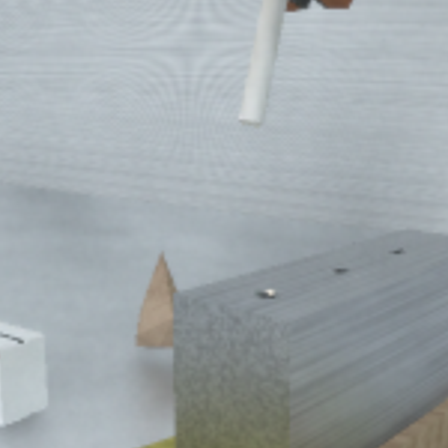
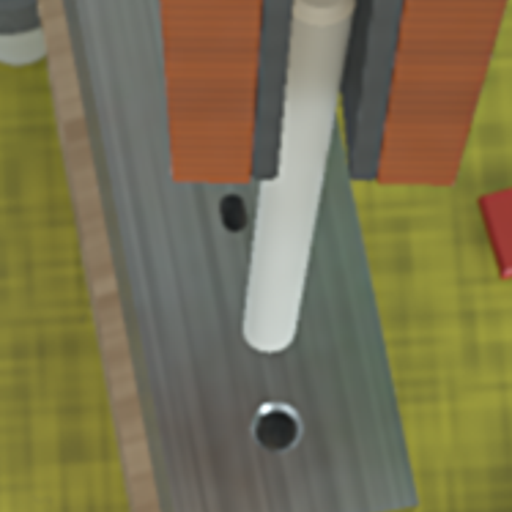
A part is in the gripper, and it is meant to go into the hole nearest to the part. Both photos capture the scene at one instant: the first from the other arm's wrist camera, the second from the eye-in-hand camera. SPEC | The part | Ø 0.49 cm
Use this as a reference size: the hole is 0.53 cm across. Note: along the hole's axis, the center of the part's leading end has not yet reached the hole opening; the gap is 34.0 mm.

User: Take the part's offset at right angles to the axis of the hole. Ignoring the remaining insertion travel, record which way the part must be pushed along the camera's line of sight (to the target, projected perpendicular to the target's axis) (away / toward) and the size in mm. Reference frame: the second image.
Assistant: Away, 3.0 mm

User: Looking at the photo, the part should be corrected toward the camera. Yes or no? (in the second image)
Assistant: No

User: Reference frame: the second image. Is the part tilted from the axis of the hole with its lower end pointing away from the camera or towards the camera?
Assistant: Towards

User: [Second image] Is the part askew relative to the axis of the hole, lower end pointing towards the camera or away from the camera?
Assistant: Towards
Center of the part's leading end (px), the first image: (250, 124)
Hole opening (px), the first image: (266, 294)
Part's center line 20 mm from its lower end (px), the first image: (269, 26)
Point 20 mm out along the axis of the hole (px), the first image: (269, 196)
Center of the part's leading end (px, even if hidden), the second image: (268, 333)
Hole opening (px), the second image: (276, 428)
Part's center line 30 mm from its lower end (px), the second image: (304, 94)
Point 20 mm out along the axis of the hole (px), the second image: (292, 365)
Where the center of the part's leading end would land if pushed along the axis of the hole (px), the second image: (247, 446)
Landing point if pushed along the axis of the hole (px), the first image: (246, 292)
